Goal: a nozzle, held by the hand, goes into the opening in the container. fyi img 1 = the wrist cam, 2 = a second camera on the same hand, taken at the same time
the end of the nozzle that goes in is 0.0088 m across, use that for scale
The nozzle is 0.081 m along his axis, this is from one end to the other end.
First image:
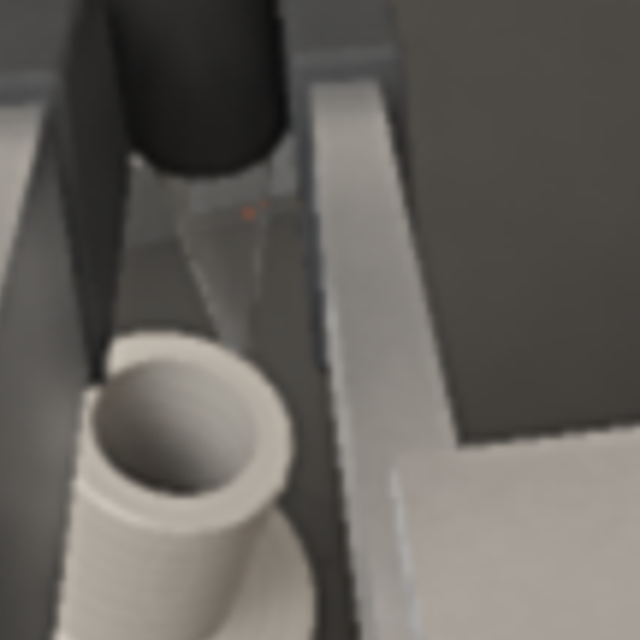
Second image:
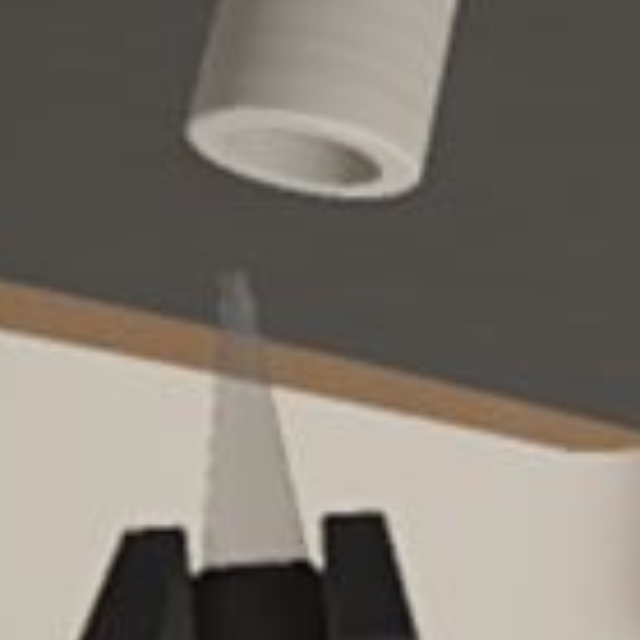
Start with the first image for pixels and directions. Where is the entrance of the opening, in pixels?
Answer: (174, 426)
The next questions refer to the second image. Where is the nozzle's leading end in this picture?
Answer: (235, 274)
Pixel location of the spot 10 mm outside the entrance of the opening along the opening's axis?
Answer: (277, 270)
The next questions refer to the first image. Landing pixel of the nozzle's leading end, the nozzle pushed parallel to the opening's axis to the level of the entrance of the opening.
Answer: (214, 429)
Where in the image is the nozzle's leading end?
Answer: (238, 350)
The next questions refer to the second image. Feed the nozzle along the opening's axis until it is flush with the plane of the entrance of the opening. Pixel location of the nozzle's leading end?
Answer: (263, 151)
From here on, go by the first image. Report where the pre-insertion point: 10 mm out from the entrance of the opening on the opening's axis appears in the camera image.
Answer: (194, 354)
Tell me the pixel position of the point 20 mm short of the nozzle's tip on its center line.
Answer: (214, 172)
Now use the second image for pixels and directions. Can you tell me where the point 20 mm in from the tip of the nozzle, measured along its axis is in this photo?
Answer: (251, 514)
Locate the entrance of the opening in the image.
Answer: (301, 158)
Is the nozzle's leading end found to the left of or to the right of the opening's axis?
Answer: Left
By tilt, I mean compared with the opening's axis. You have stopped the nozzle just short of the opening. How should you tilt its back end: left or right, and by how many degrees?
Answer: Left, 15°
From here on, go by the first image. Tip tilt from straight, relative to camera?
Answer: 4° away from the camera.
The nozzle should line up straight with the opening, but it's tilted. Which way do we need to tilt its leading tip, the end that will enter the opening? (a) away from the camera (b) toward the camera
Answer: b
